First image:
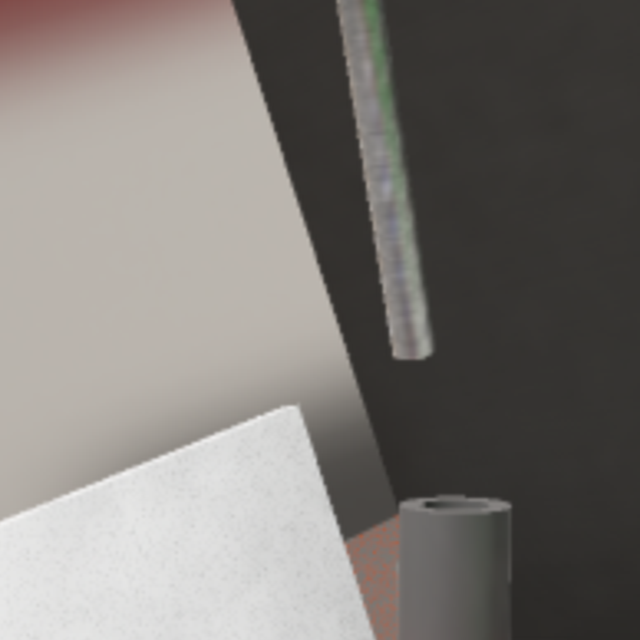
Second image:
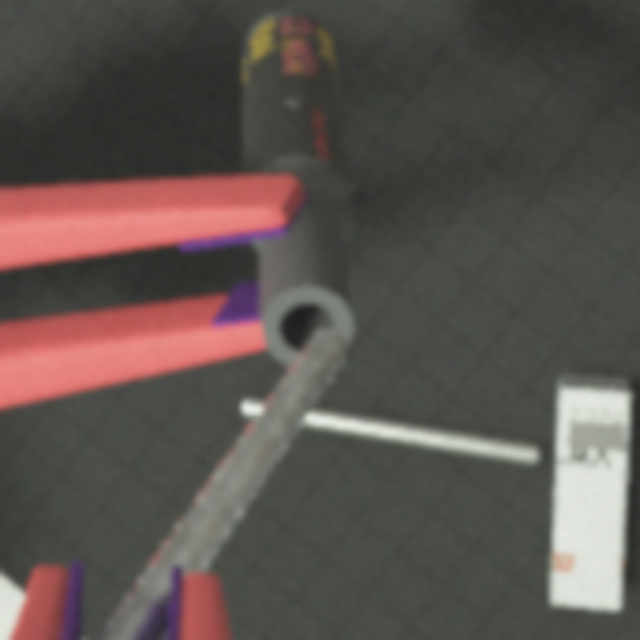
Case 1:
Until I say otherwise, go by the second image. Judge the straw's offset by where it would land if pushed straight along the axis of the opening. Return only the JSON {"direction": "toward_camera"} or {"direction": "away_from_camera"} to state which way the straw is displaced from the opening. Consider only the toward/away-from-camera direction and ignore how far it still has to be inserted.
{"direction": "toward_camera"}

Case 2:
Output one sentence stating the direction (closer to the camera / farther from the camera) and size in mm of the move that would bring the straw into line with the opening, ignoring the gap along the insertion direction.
Move it 6 mm farther from the camera.

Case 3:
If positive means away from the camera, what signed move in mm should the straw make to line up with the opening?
+6 mm

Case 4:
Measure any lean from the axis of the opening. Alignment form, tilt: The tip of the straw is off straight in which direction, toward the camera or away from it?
The tip is off straight by 3° away from the camera.

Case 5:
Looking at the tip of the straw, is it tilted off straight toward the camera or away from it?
Away

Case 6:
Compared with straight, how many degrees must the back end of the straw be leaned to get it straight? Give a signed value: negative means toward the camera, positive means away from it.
+3°

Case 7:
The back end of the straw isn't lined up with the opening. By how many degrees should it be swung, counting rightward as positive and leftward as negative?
+20°

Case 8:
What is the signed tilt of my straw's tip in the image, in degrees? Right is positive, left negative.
20°

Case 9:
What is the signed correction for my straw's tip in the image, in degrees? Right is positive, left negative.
-20°

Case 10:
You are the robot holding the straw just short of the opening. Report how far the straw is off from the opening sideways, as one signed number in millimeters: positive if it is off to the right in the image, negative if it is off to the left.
+3 mm

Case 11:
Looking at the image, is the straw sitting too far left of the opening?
No

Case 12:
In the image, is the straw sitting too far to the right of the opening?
Yes
